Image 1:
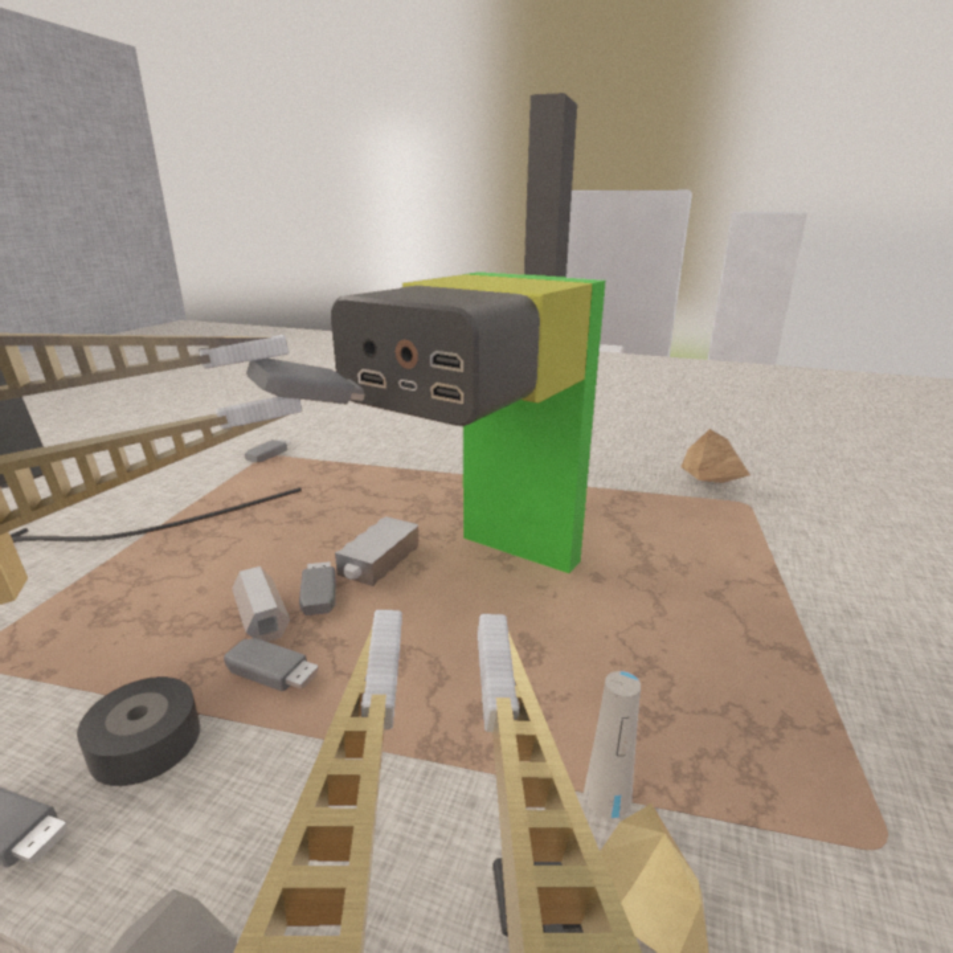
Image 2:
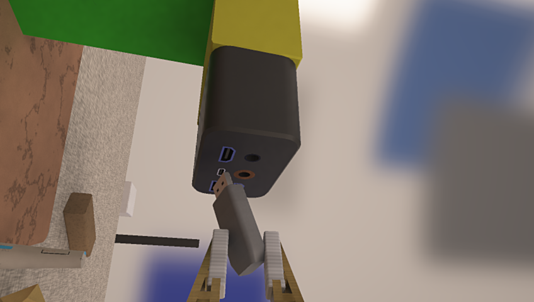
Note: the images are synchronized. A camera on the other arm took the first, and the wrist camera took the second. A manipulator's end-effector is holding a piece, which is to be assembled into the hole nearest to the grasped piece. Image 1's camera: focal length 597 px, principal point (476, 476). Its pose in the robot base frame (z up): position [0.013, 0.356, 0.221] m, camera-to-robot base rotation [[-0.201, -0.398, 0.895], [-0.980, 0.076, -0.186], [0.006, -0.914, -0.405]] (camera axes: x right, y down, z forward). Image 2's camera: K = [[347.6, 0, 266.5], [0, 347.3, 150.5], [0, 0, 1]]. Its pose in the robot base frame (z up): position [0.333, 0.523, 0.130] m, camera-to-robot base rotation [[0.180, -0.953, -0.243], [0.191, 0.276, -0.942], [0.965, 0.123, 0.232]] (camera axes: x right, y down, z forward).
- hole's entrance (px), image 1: (371, 378)
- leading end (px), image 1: (355, 389)
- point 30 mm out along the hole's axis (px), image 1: (322, 393)
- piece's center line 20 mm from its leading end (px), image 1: (317, 383)
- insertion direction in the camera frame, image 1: [0.55, -0.34, 0.77]
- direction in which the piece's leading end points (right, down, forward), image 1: [0.63, 0.00, 0.77]
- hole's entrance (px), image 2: (227, 154)
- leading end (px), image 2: (221, 179)
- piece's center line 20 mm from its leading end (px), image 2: (233, 214)
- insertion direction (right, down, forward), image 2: [-0.01, -0.87, 0.49]
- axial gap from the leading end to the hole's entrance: 13.2 mm
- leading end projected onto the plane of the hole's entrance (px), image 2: (223, 156)
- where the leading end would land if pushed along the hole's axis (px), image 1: (376, 382)

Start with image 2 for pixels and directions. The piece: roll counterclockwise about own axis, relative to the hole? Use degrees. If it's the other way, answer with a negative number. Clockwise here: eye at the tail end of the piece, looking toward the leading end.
-16

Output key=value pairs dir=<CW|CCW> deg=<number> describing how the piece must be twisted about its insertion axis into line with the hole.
dir=CCW deg=16

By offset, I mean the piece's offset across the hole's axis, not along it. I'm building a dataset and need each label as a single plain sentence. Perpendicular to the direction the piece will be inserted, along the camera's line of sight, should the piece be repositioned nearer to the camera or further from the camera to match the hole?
It should be repositioned nearer to the camera.

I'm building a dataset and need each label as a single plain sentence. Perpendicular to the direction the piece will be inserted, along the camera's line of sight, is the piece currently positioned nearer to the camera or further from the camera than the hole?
It is positioned further from the camera.

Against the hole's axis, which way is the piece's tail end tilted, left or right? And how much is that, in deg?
right, 19°

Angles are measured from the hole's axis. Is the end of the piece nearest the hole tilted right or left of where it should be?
left

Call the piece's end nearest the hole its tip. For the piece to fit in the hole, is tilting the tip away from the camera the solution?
No

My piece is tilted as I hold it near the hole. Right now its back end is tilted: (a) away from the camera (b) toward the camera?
b
